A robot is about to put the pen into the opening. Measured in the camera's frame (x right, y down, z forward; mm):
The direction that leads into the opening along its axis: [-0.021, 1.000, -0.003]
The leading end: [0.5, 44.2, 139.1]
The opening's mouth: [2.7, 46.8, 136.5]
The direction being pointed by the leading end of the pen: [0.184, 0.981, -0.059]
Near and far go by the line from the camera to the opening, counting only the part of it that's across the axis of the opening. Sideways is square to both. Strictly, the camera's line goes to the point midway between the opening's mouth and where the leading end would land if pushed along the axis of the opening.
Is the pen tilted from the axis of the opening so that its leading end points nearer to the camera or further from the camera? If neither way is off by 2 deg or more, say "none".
nearer

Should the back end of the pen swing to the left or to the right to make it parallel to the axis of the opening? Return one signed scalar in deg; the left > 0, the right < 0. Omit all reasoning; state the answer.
-12

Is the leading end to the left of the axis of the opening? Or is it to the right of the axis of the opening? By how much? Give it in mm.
2.2 mm left

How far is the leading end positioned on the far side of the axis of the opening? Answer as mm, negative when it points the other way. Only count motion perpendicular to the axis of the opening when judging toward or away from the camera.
2.5
